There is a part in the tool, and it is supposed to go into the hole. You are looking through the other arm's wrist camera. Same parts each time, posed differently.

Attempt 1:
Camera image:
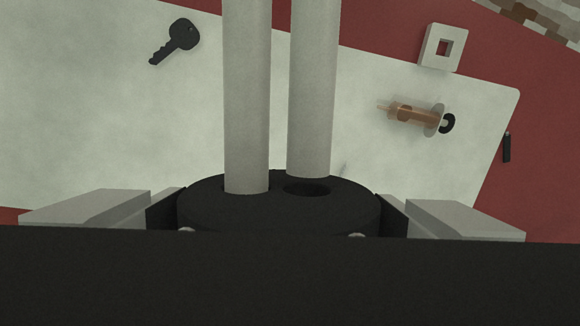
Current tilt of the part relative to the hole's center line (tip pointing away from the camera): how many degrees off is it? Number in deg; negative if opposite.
0
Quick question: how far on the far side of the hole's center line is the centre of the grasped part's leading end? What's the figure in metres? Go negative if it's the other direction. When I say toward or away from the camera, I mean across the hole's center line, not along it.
0.000

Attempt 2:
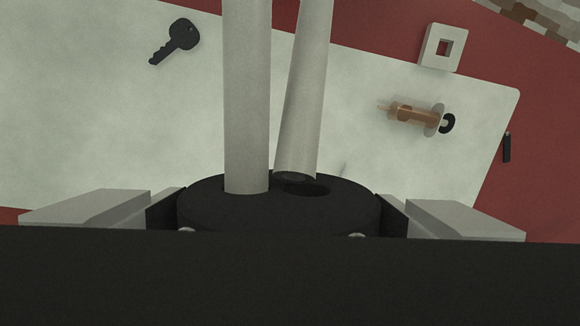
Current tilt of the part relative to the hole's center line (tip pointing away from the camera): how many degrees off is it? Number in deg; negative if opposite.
-29
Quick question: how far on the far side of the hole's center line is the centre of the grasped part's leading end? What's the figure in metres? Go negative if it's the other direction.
0.000

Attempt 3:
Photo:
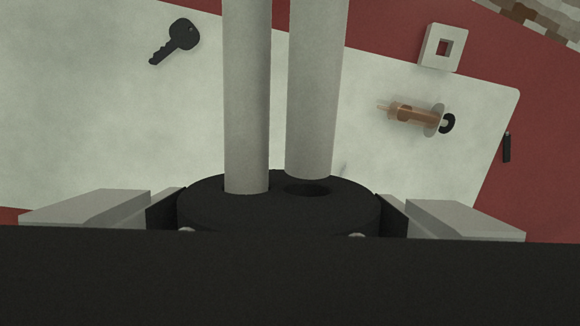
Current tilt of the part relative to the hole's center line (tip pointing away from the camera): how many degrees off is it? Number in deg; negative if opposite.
9
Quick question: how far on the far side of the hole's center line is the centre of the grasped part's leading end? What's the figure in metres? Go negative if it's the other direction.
-0.006
